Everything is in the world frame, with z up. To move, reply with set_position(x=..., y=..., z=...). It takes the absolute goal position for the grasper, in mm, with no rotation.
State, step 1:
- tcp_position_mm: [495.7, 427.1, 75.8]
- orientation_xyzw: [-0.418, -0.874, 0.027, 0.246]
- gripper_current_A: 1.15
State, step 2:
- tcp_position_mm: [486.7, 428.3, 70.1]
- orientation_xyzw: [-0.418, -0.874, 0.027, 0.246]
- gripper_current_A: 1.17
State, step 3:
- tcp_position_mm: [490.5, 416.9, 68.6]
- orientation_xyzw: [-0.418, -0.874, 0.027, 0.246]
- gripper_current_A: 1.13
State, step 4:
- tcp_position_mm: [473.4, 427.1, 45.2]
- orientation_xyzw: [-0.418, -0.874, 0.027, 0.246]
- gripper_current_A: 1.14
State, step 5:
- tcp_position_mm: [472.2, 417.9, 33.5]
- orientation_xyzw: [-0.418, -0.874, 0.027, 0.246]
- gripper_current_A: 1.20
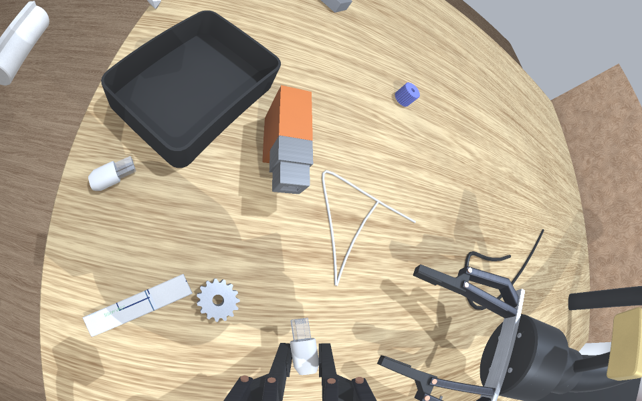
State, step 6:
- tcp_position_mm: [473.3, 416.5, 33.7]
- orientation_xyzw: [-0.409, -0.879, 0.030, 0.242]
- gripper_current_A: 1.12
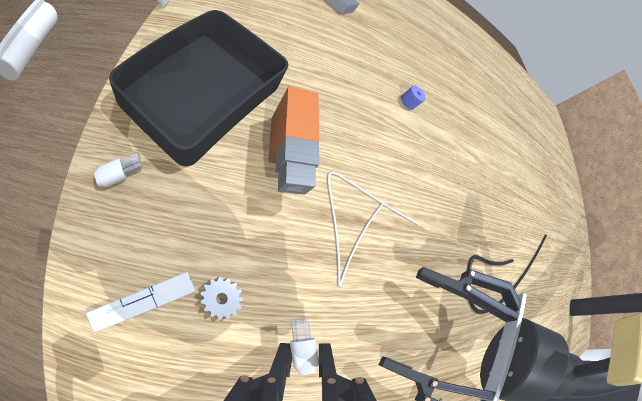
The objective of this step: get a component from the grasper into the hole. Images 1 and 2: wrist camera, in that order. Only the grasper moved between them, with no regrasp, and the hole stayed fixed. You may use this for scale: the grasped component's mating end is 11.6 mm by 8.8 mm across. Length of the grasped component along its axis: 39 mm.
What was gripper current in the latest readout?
1.12 A
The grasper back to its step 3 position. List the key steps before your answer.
Now at [473.3, 416.5, 33.7]
Move by [17.2, 0.4, 34.9]
x: 473.3 + 17.2 = 490.5
y: 416.5 + 0.4 = 416.9
z: 33.7 + 34.9 = 68.6
Answer: set_position(x=490.5, y=416.9, z=68.6)
